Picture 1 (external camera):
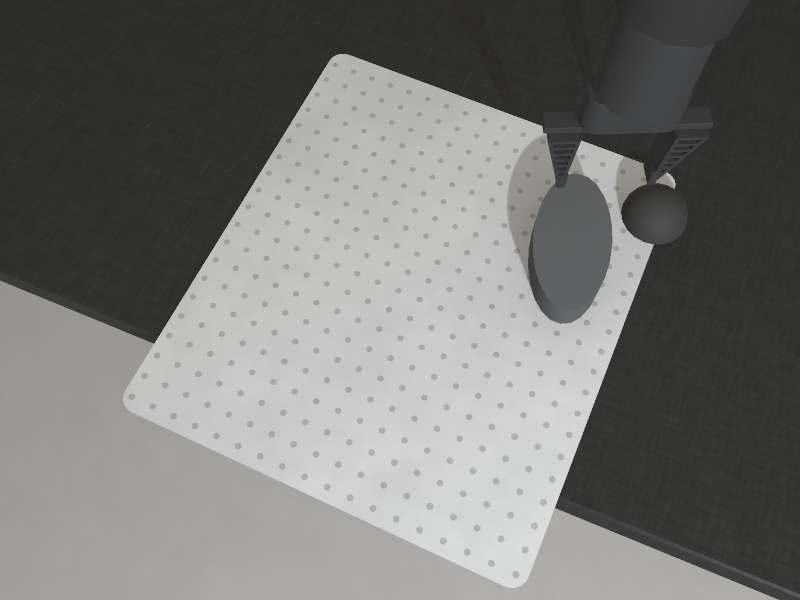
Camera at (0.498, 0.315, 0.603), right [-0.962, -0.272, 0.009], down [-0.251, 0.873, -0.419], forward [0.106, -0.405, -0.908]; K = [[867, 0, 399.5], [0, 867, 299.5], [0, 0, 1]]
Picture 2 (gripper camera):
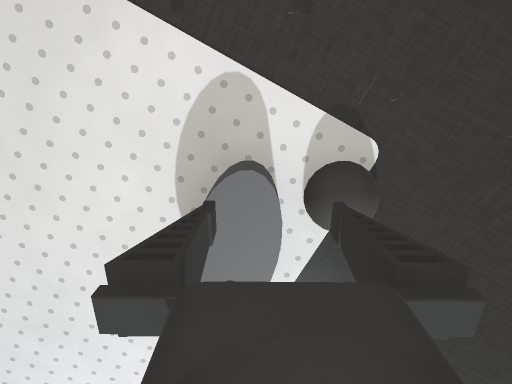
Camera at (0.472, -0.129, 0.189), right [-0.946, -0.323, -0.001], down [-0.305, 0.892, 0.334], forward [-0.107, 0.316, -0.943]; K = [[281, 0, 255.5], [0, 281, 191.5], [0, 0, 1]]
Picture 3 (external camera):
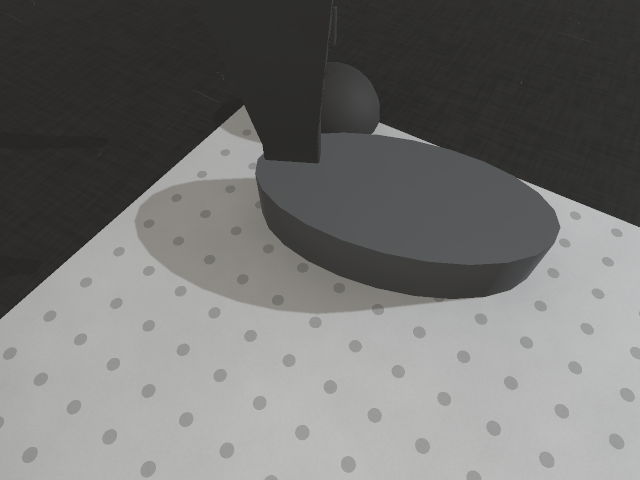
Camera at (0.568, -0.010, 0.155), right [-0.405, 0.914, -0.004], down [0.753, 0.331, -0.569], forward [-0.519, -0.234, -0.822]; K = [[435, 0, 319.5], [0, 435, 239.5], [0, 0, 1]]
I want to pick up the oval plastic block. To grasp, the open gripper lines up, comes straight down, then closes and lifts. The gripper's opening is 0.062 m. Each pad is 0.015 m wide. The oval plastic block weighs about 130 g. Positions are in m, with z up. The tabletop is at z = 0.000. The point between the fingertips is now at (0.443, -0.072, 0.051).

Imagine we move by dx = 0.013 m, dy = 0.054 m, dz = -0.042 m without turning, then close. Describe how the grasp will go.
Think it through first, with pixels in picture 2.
Open fingertips: (185, 250) and (270, 251)
Their height above the table: 0.009 m
Way in: a finger hits the oval plastic block at (272, 274).
Answer: A finger hits the oval plastic block on the way in.

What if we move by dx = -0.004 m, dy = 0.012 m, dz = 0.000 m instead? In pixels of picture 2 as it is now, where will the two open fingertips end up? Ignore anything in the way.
(216, 237) and (327, 238)

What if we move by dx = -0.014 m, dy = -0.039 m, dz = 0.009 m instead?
(265, 160) and (396, 161)
